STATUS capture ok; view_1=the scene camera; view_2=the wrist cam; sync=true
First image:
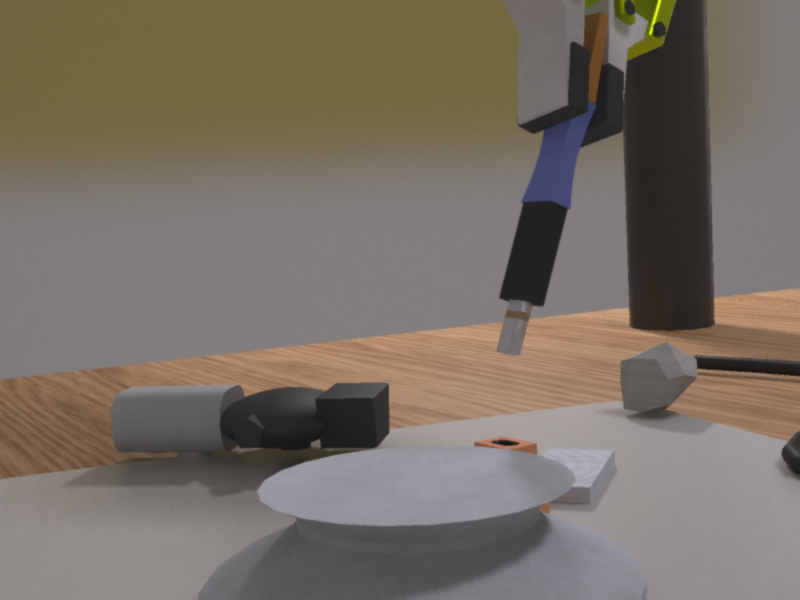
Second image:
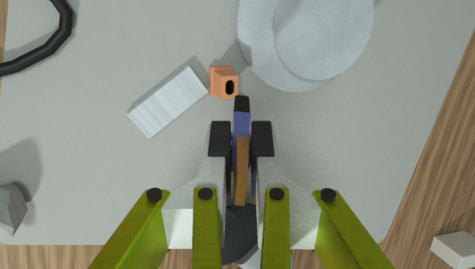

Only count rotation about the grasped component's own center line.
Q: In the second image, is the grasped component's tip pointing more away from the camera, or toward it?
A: away

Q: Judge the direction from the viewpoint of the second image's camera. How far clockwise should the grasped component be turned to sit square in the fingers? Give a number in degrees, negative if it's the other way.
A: -4.9
